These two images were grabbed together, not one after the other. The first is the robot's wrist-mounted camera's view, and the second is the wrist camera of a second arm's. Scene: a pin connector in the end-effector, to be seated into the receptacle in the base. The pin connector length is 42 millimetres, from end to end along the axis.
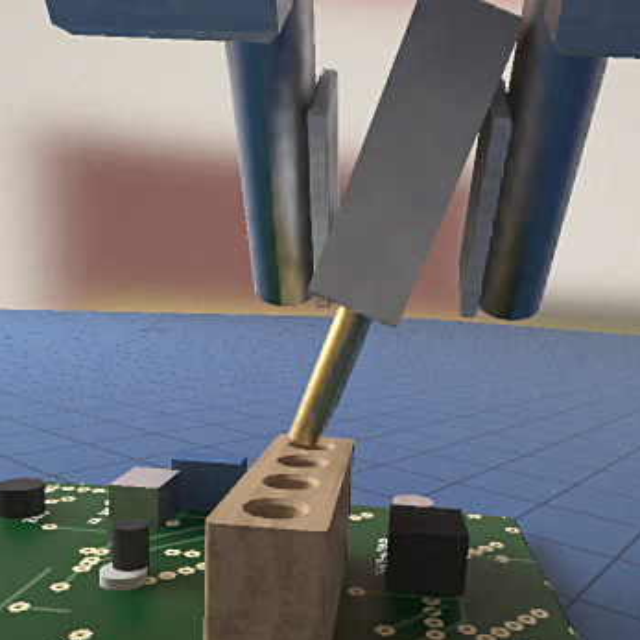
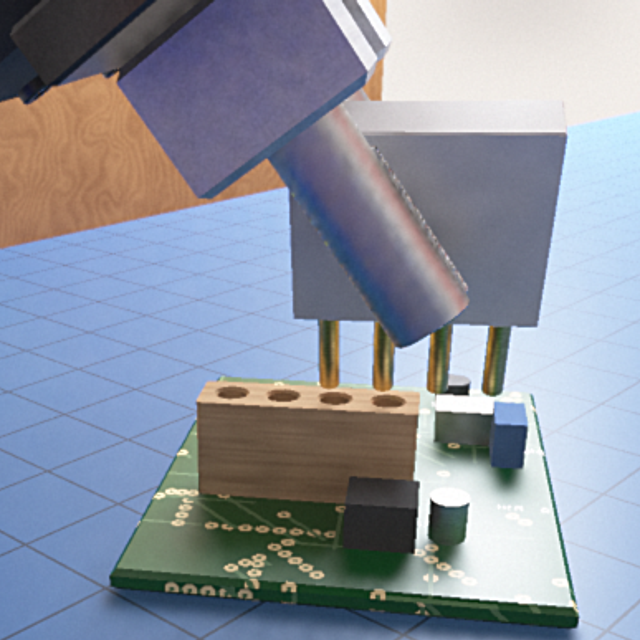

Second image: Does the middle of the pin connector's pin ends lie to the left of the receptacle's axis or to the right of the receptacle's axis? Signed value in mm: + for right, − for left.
15.1
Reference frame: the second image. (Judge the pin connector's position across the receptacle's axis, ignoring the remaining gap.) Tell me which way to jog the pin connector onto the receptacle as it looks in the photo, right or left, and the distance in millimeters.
Left, 15.1 millimeters
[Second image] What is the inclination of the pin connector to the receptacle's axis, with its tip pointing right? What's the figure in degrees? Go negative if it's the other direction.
1.4
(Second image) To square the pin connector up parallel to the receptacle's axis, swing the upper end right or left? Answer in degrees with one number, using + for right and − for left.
1.4
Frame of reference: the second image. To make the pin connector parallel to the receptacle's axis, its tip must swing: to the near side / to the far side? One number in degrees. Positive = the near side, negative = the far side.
18.7
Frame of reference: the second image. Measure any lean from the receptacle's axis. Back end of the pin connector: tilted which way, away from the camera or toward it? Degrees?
Toward the camera, 18.7°
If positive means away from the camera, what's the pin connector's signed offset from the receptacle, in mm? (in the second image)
-0.8 mm
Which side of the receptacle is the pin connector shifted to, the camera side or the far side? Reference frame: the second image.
The camera side, 0.8 mm.
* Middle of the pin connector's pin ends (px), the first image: [316, 419]
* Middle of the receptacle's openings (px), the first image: [297, 470]
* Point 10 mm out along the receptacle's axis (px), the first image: [301, 371]
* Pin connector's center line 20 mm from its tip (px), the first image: [379, 262]
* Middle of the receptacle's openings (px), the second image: [308, 396]
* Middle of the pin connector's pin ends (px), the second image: [409, 386]
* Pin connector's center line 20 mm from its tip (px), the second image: [416, 271]
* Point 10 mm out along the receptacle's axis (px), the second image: [310, 333]
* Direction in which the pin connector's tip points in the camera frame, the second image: [0.08, 0.71, 0.70]
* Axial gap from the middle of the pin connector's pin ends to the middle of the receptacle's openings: 2.6 mm
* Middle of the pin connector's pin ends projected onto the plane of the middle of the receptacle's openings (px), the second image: [408, 402]
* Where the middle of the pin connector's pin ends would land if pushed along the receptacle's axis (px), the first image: [315, 439]
